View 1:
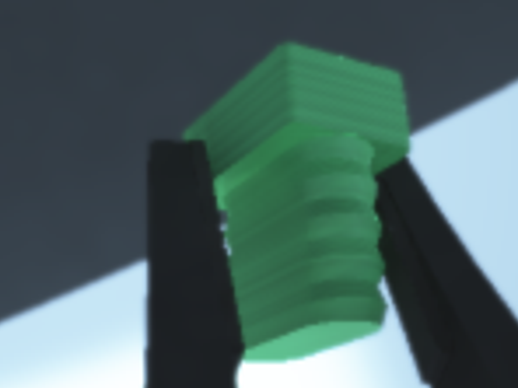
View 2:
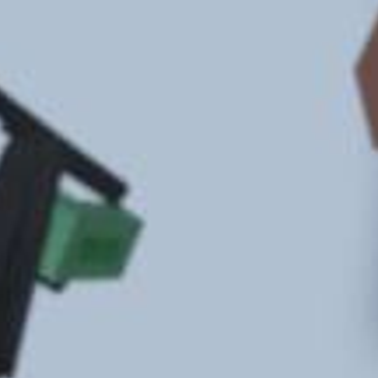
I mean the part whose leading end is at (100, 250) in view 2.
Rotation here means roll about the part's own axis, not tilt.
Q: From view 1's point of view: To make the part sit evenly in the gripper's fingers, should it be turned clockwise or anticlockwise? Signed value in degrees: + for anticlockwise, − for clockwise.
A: 19
